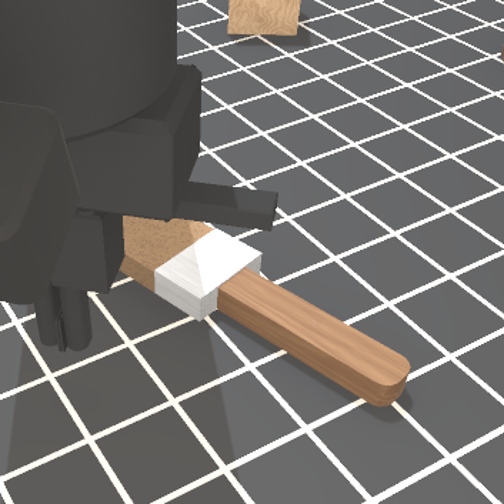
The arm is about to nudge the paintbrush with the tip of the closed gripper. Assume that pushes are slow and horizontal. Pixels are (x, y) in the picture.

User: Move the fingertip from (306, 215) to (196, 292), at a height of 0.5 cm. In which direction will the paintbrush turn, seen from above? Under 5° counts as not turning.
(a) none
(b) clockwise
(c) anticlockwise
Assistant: c
